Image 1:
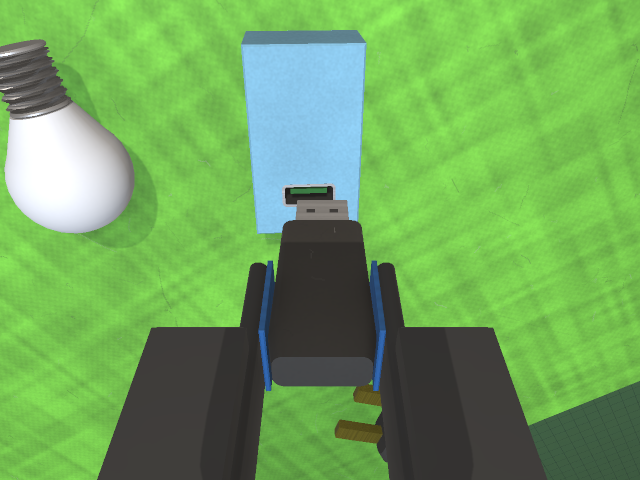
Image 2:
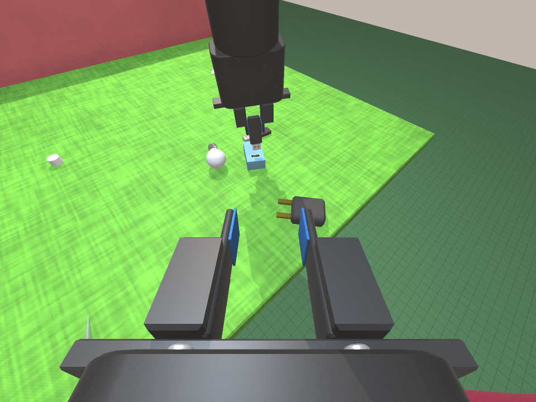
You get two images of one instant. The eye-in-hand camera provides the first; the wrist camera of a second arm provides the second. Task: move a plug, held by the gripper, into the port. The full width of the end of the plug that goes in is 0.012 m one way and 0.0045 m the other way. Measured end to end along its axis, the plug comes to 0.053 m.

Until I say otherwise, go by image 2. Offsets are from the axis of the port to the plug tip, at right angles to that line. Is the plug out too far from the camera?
Yes
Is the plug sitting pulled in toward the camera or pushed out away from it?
Pushed out away from the camera, 3 mm.
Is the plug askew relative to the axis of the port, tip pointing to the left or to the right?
Right
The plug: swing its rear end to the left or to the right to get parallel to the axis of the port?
Right
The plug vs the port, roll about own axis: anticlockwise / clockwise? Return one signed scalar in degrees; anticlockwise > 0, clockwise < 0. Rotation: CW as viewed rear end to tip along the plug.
0
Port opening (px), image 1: (309, 195)
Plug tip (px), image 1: (322, 207)
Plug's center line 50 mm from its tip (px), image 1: (322, 359)
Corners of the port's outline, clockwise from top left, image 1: (284, 187), (332, 186), (332, 203), (285, 204)
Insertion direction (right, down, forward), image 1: [-0.07, -0.54, 0.84]
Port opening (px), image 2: (255, 155)
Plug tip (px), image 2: (256, 149)
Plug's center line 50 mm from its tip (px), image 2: (253, 118)
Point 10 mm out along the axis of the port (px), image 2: (255, 150)
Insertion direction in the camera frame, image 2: [-0.03, 0.61, 0.80]
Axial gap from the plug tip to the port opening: 11 mm
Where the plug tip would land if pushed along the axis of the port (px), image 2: (257, 154)
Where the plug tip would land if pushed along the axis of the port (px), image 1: (319, 187)
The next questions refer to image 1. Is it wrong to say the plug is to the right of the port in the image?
No
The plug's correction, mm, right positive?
-3 mm
